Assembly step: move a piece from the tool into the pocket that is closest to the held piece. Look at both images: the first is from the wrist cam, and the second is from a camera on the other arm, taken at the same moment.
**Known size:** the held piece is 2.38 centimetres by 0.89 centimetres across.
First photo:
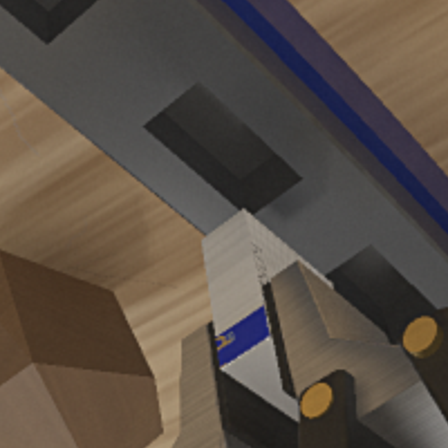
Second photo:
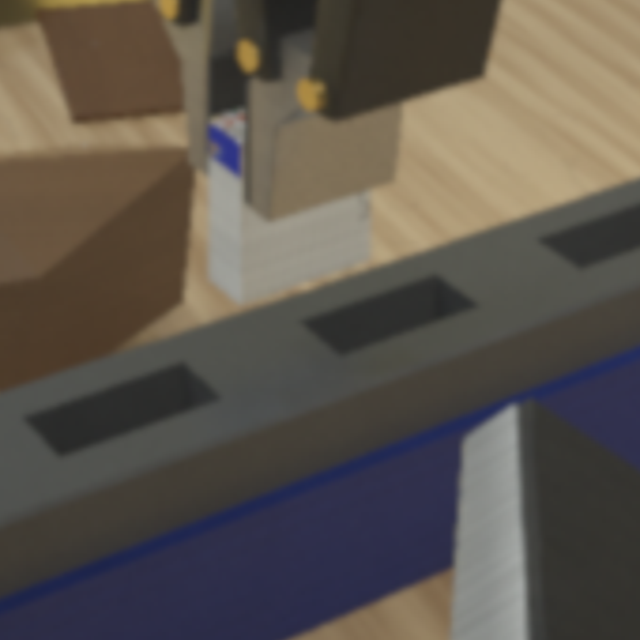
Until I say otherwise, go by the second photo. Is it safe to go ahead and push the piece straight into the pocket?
No. Shift the piece 15.7 mm to the right and 4.5 mm further from the camera. Then slide it straight in.
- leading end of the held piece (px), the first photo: [268, 262]
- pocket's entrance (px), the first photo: [225, 153]
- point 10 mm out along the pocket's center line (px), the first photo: [233, 191]
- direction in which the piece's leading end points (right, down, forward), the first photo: [0.00, -0.60, 0.80]
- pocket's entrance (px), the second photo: [390, 313]
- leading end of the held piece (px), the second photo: [290, 270]
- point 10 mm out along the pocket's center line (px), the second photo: [391, 258]
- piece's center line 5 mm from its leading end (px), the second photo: [290, 242]
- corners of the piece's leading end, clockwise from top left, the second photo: [209, 280], [337, 237], [370, 260], [241, 306]
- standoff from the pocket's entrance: 10.3 mm
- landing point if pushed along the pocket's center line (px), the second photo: [290, 327]
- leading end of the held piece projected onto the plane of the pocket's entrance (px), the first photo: [259, 222]
